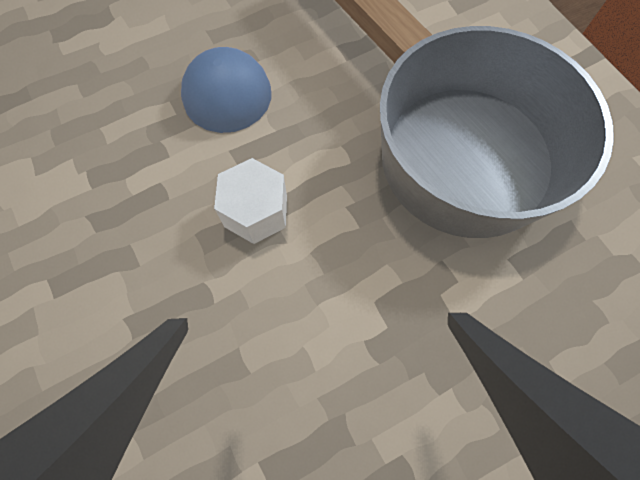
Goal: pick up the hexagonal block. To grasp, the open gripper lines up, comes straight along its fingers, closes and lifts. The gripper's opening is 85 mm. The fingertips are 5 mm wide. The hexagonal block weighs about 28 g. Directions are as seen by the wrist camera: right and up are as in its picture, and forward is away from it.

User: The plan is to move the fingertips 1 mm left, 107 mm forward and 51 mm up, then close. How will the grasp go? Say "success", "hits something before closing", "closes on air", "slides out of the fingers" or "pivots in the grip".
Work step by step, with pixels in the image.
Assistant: Open fingertips: (243, 199) and (390, 196)
Their height above the table: 15 mm
Way in: a finger hits the hexagonal block at (239, 207).
Answer: hits something before closing

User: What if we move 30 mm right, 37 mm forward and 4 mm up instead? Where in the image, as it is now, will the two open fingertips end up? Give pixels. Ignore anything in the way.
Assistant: (287, 297) and (492, 293)

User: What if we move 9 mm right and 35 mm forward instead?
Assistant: (236, 307) and (445, 302)

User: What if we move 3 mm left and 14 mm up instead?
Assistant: (179, 281) and (439, 275)
